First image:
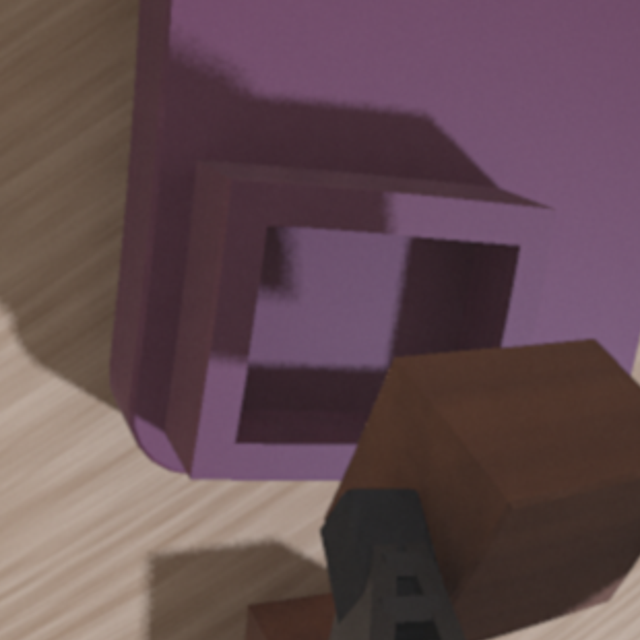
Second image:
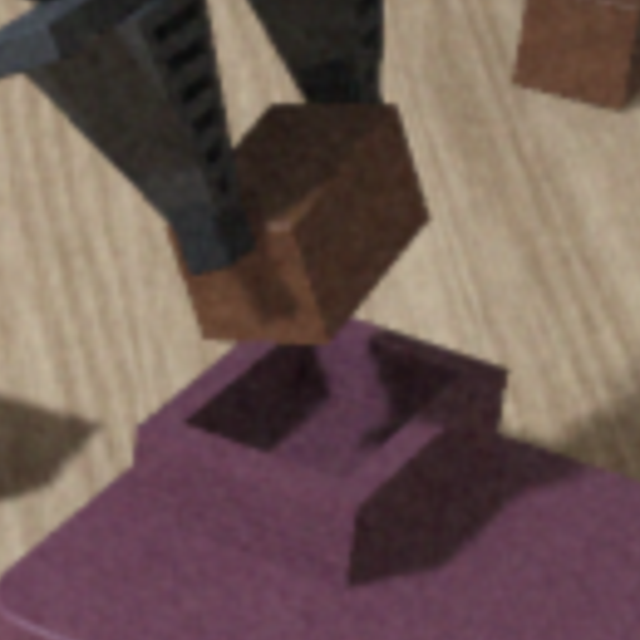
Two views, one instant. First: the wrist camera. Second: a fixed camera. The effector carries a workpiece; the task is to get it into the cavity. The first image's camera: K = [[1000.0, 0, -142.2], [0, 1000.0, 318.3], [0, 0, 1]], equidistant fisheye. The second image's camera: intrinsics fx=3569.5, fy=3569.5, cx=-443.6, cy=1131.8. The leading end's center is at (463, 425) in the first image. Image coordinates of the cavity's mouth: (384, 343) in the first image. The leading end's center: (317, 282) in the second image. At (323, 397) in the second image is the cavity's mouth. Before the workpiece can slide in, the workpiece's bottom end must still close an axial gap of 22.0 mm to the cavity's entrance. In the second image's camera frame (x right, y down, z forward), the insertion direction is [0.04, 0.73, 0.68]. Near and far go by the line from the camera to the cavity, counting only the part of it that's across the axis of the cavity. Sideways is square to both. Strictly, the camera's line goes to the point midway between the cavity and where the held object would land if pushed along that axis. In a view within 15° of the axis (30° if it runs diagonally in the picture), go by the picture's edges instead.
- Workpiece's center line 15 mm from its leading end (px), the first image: (530, 510)
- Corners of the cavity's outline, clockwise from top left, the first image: (266, 225), (520, 245), (478, 445), (234, 443)
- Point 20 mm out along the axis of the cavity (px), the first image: (451, 396)
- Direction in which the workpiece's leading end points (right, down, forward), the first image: [-0.14, -0.58, 0.81]
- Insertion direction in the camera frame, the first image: [0.05, -0.30, 0.95]
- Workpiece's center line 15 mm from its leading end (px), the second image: (293, 205)
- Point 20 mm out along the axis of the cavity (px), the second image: (336, 293)
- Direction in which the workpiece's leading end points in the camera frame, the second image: [0.39, 0.69, 0.60]
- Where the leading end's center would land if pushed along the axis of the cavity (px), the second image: (304, 396)
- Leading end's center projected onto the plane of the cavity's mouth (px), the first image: (390, 363)
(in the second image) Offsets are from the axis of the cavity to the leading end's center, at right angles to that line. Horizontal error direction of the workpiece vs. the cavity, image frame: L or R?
L
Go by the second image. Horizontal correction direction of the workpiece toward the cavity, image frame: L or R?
R
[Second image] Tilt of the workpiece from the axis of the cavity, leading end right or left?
Right
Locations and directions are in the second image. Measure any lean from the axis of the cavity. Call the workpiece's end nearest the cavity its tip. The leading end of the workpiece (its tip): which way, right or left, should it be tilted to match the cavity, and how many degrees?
Left, 21°
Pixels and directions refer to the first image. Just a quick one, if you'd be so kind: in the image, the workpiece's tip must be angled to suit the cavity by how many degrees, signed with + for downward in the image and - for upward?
+9°
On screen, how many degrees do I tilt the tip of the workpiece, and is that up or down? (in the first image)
9°, down
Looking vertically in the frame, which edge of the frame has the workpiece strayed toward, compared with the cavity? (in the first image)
The bottom edge
